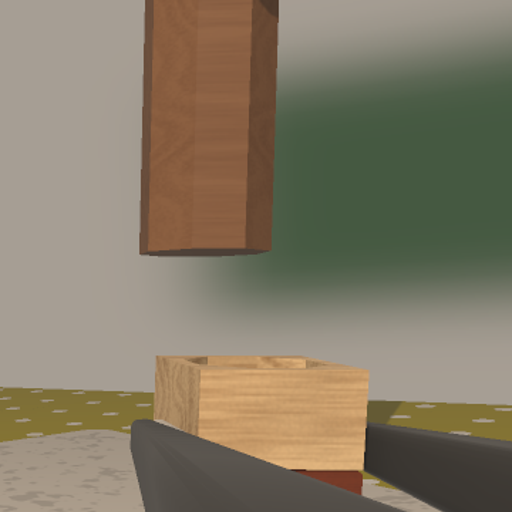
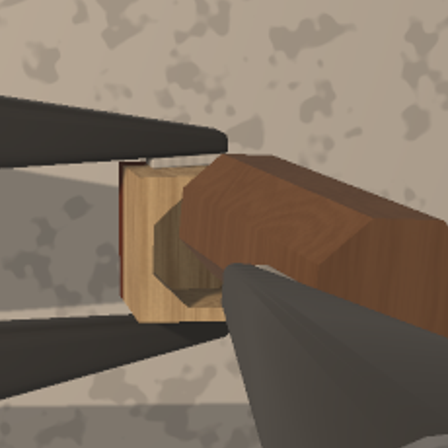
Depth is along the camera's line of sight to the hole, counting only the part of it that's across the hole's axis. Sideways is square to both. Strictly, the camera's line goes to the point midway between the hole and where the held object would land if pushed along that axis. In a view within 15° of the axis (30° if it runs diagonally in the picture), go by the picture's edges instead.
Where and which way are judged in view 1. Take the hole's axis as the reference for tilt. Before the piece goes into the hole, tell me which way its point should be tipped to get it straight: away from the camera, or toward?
Away
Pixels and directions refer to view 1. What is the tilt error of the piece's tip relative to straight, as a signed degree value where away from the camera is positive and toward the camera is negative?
-3.1°
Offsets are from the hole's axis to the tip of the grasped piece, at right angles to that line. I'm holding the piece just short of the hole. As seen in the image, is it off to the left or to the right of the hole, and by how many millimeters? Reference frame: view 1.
To the left, 9.5 mm
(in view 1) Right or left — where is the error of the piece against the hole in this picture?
Left
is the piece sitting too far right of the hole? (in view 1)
no
